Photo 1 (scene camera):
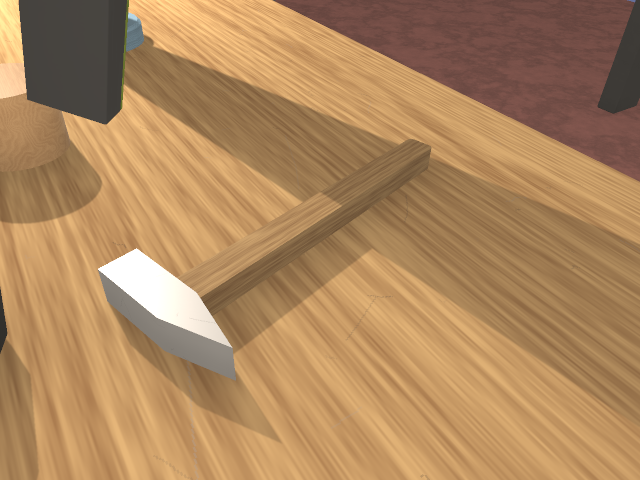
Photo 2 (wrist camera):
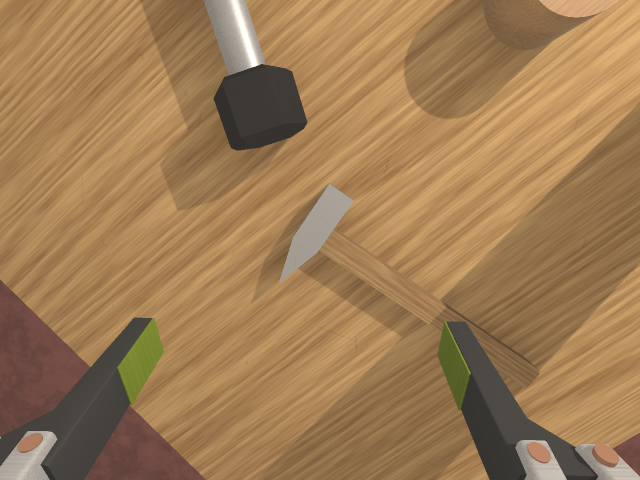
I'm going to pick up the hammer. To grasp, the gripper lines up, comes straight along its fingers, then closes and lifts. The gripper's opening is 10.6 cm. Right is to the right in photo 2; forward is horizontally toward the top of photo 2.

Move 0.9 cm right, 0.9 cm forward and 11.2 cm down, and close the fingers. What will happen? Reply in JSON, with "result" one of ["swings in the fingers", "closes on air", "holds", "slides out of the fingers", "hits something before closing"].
{"result": "slides out of the fingers"}

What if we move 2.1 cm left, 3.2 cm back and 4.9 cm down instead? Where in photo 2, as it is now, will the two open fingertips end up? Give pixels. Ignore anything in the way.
(170, 346) and (366, 349)
